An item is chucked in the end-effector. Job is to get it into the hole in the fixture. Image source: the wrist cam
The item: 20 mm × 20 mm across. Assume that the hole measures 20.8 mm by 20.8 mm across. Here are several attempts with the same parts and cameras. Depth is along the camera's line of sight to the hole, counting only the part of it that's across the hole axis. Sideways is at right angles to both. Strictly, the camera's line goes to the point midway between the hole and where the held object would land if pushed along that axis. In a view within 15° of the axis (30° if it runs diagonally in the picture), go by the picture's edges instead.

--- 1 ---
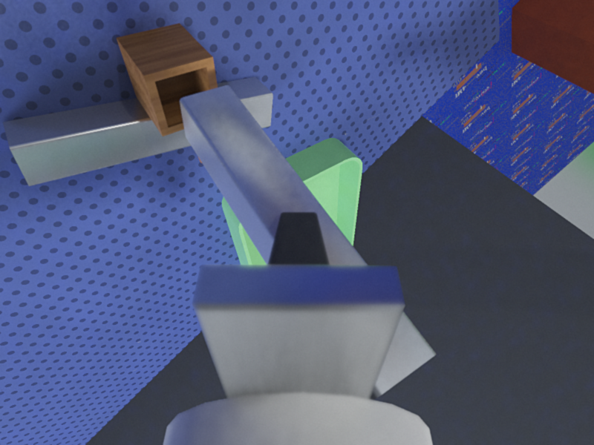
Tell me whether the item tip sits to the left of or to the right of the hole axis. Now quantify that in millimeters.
right, 2.7 mm
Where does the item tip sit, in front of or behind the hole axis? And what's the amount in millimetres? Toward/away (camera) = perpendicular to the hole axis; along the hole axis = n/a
behind, 1.5 mm
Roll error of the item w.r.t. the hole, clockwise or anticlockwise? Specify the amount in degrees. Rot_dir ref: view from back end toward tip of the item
clockwise, 1°
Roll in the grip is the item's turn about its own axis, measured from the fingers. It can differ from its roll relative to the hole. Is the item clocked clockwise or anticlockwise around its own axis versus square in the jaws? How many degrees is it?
0°

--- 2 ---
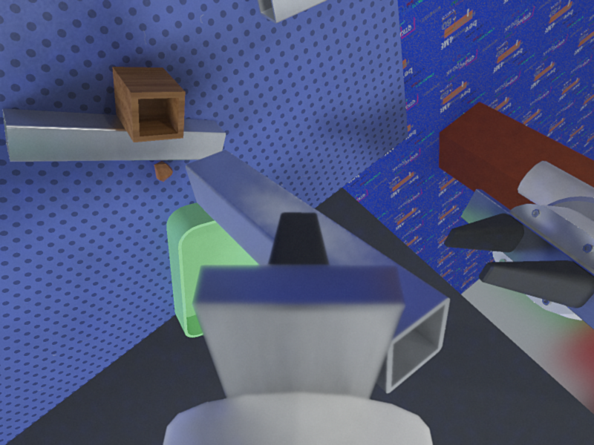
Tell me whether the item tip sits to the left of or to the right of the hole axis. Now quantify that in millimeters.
right, 2.8 mm
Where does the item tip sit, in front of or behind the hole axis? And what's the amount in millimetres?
behind, 1.7 mm
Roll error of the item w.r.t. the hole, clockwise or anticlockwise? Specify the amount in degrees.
anticlockwise, 15°
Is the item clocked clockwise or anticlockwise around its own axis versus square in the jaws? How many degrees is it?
0°

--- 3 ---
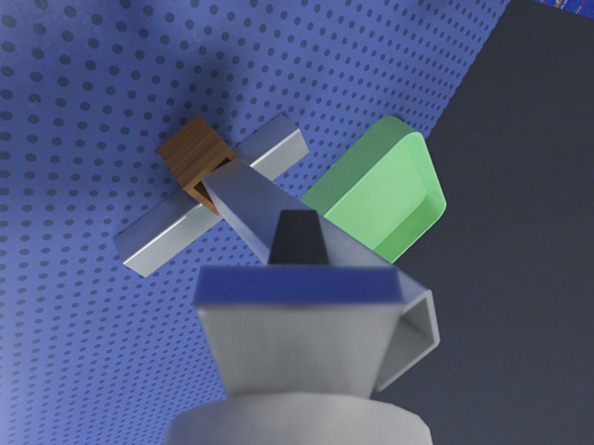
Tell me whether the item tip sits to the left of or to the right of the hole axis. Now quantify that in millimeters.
right, 1.8 mm
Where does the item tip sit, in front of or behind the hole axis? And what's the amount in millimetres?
in front, 1.4 mm
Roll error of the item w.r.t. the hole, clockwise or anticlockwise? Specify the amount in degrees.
clockwise, 18°
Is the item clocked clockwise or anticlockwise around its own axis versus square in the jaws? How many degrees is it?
anticlockwise, 11°
